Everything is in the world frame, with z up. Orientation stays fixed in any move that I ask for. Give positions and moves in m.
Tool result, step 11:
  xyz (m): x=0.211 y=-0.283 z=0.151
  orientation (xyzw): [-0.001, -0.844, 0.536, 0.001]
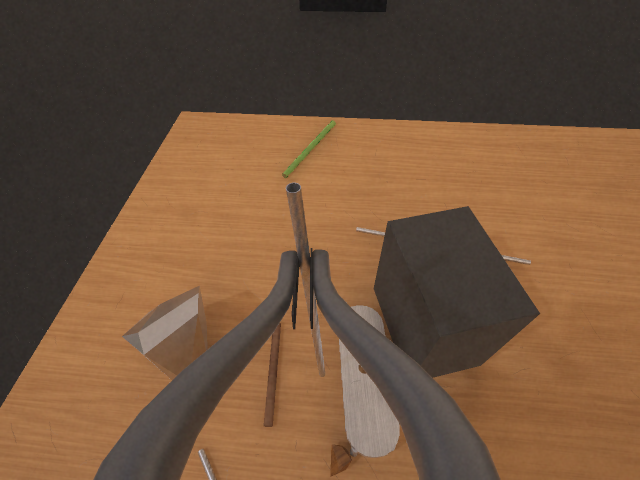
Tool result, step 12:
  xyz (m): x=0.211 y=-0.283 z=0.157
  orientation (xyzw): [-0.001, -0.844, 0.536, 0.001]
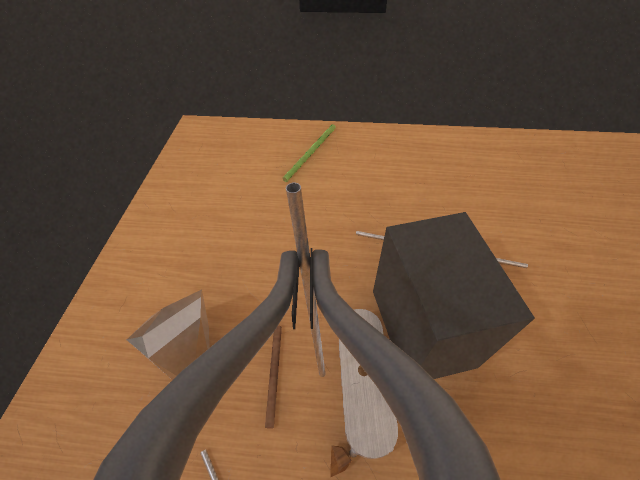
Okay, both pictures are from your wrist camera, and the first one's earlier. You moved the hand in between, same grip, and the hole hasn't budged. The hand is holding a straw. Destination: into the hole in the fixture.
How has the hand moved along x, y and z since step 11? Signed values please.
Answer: x=0.000 y=0.000 z=0.006

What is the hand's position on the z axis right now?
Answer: 0.157

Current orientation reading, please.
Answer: [-0.001, -0.844, 0.536, 0.001]
